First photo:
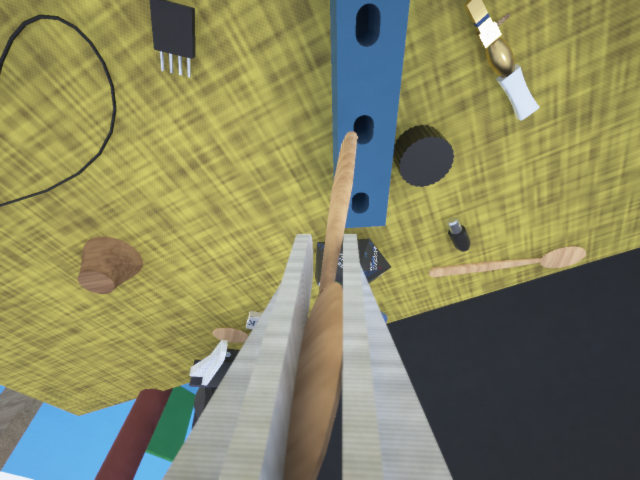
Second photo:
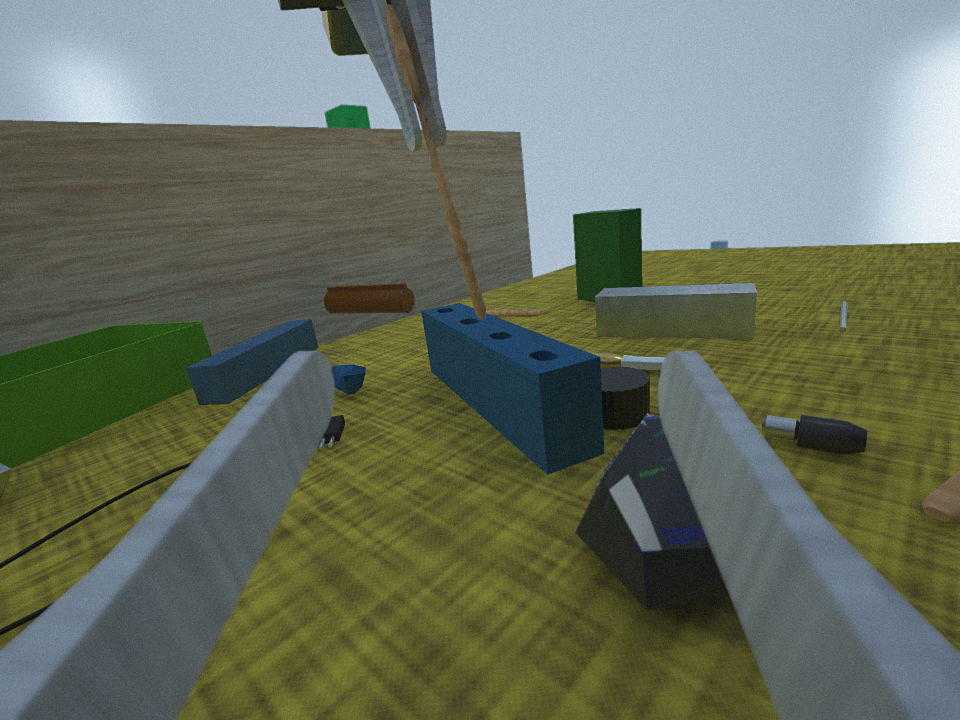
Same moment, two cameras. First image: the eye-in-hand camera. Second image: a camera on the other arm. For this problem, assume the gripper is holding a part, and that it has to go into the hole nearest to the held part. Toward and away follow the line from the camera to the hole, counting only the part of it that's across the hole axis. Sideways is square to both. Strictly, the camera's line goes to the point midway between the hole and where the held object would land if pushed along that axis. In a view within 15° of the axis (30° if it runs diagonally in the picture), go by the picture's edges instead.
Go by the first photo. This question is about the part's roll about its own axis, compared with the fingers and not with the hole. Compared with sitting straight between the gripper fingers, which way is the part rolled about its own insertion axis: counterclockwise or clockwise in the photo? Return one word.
clockwise
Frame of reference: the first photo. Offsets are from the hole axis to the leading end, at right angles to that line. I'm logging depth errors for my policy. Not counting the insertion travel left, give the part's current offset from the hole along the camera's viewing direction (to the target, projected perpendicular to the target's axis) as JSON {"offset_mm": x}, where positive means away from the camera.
{"offset_mm": -3.4}
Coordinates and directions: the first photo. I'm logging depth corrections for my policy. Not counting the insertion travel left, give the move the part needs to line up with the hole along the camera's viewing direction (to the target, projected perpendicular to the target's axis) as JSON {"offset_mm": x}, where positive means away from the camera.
{"offset_mm": 3.4}
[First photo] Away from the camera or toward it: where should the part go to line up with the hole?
Away from it
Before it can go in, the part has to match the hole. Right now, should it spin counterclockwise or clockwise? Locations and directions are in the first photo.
counterclockwise
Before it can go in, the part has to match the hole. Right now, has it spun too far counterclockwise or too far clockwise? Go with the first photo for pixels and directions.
clockwise
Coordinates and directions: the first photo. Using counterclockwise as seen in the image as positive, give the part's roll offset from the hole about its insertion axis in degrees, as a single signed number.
-25.2
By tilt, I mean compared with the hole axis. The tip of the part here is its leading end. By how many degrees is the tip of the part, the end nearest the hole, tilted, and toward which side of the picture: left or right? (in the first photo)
7.9° to the right
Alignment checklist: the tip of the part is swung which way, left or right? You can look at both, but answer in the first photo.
right
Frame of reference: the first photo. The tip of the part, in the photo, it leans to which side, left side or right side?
right
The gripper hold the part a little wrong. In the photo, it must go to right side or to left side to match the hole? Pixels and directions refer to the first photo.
Right side
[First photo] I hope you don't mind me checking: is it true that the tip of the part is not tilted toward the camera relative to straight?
Yes
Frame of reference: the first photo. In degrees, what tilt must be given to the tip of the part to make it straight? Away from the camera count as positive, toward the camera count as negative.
-5.3°
